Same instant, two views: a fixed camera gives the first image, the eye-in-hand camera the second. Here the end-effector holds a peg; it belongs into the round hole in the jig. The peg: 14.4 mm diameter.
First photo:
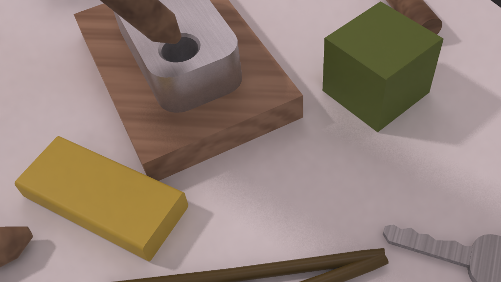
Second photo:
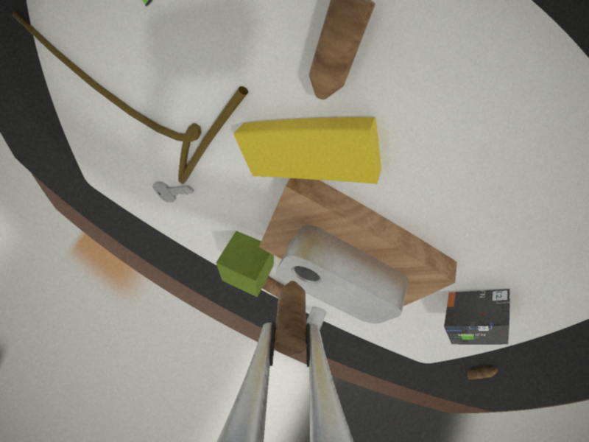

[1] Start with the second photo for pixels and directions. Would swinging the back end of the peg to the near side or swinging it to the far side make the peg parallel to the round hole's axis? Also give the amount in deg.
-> 29 degrees to the far side

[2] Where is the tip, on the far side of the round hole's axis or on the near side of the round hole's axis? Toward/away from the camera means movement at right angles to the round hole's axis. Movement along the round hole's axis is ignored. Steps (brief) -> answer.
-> The second photo: tip at (292, 284), round hole at (306, 275)
The first photo: tip at (177, 39), round hole at (179, 47)
Let g be the gap along the axis, d the offset away from the second photo's camera, and s the offset to the right in the second photo
s ≈ -4.9 mm
In the second photo it looks 7.5 mm out along the axis: 0.91 g + 0.42 d + 0.01 s = 7.5
In the first photo it looks -0.1 mm across the axis (right is positive): 0.93 d - 0.36 s = -0.1
Solving: g = 9.2 mm, d = -2.0 mm
Answer: near side
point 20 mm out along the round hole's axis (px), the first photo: (170, 10)
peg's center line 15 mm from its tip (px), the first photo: (151, 17)
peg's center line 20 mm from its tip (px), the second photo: (291, 309)
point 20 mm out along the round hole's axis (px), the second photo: (292, 305)
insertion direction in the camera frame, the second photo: [0.39, -0.73, 0.56]
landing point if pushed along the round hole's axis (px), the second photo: (299, 270)
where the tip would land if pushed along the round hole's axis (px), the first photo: (181, 55)
